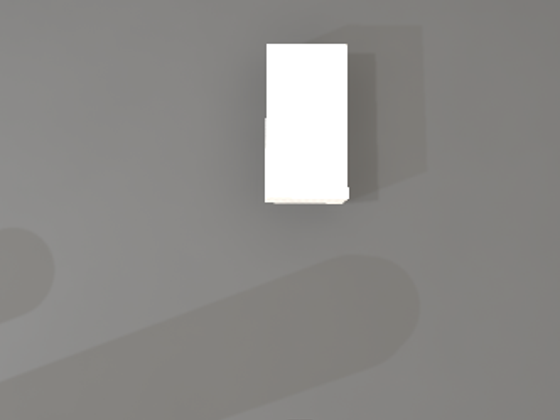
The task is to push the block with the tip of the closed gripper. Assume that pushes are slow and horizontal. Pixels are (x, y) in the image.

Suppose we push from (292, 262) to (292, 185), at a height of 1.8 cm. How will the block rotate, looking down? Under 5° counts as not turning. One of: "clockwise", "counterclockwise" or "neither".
neither
